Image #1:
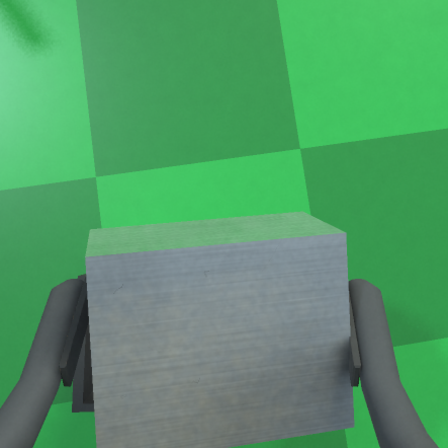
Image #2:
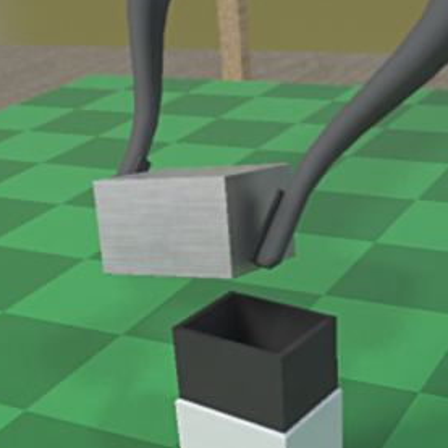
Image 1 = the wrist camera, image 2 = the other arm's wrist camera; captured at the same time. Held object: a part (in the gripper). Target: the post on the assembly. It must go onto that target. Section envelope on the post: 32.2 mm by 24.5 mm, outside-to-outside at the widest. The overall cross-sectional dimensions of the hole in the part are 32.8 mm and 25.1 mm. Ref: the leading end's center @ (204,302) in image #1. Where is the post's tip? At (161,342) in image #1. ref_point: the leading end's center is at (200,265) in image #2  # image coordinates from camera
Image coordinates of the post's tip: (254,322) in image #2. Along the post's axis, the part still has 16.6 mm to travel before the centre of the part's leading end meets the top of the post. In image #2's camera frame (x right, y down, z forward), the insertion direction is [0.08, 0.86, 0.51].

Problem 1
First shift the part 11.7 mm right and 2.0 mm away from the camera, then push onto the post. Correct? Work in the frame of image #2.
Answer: Not yet. Tilt the part's tail end 13 deg toward the camera, pivoting on its leading end. Roll it 5 deg clockwise, as seen from its tail end. Then make that move, and push it straight on.

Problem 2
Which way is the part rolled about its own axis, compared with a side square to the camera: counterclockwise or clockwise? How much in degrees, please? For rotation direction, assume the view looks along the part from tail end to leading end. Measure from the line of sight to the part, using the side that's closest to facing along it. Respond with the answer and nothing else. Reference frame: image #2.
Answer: 35 deg clockwise

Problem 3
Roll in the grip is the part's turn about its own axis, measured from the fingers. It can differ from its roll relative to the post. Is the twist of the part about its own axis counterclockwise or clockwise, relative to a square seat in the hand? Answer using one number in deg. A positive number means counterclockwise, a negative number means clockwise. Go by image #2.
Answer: 3
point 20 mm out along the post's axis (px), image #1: (152,362)
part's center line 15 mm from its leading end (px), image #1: (218,331)
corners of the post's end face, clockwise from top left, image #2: (171,327), (230,290), (337,316), (280,359)
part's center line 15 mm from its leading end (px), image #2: (194,200)
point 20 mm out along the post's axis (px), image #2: (249,245)
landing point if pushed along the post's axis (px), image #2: (206,329)
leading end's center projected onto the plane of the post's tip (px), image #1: (204,294)
